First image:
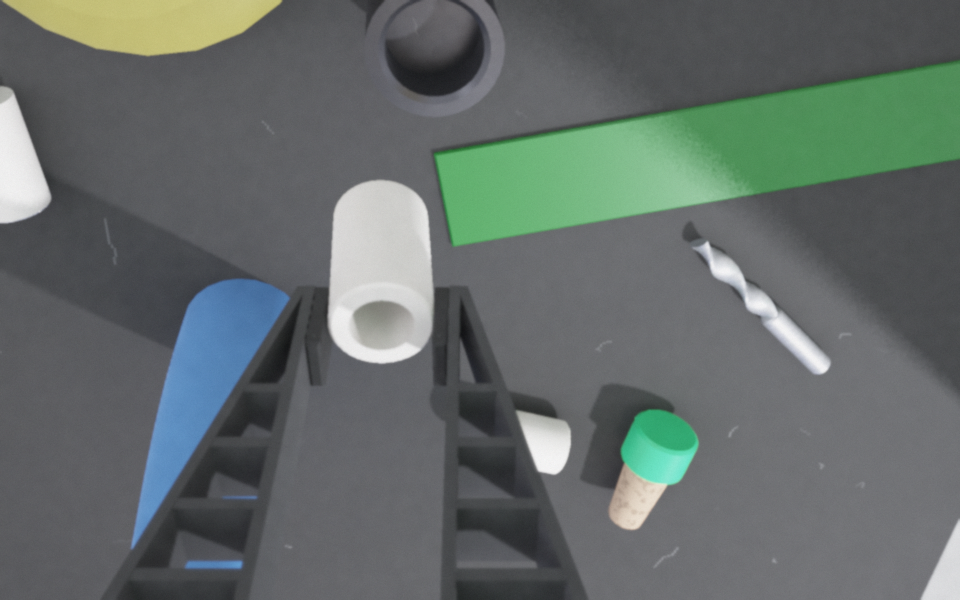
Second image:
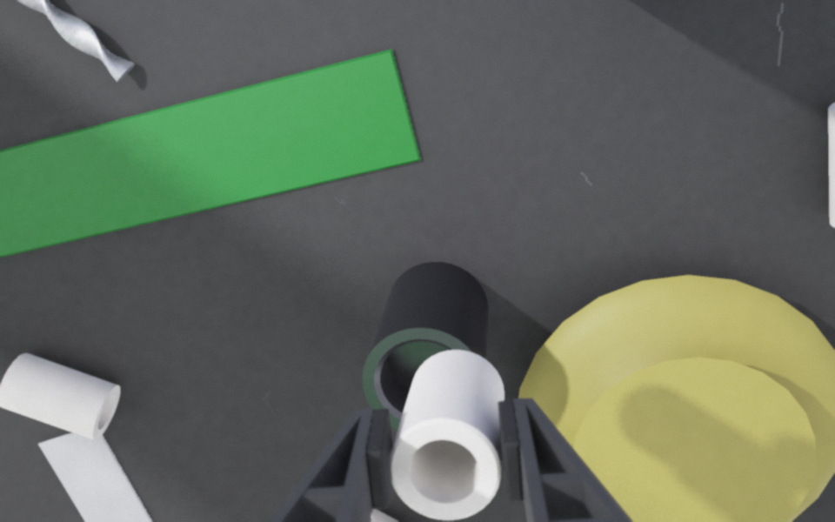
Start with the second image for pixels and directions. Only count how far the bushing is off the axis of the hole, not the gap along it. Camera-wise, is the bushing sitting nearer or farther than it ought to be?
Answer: nearer
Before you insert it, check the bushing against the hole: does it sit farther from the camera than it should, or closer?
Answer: Closer
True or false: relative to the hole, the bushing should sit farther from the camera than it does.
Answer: True
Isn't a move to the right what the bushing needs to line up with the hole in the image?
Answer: No
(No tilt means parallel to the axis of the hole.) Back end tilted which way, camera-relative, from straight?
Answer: Toward the camera.
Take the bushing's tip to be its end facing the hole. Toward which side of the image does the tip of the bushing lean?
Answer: Right
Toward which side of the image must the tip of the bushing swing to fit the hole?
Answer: Left
